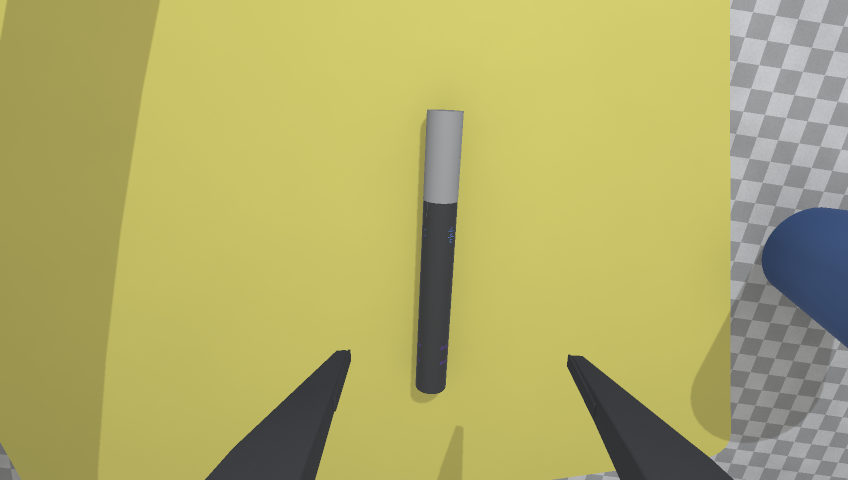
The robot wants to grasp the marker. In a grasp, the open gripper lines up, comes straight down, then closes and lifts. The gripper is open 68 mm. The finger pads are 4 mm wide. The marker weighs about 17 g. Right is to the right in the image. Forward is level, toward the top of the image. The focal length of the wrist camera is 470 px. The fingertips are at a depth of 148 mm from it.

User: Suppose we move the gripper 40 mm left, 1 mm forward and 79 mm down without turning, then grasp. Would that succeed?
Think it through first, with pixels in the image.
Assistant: Open fingertips: (293, 263) and (436, 266)
Their height above the table: 13 mm
Way in: a finger hits the marker at (437, 272).
Answer: No

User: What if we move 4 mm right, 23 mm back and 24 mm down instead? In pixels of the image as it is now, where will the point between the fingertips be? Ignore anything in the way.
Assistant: (464, 375)

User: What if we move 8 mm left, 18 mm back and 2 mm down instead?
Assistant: (432, 401)

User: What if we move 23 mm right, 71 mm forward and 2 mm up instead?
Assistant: (554, 124)
